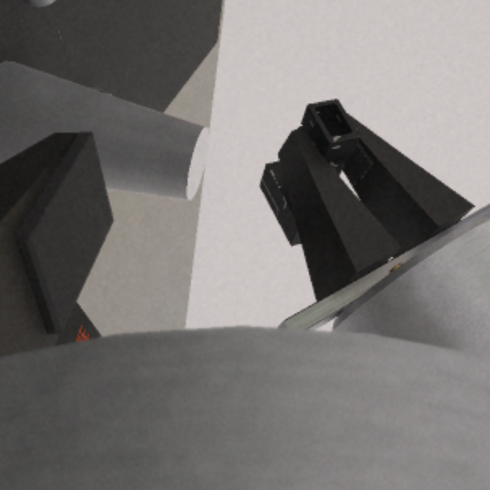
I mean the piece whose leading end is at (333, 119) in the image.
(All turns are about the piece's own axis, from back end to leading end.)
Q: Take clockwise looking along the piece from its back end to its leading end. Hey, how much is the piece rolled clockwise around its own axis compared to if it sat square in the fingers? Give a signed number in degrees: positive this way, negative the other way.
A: -12
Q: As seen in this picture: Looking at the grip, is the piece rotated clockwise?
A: Yes
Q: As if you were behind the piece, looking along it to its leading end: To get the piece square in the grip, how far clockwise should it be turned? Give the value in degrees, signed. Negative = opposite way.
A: 12
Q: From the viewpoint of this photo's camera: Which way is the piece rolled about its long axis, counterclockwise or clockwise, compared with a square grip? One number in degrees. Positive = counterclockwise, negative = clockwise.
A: -12
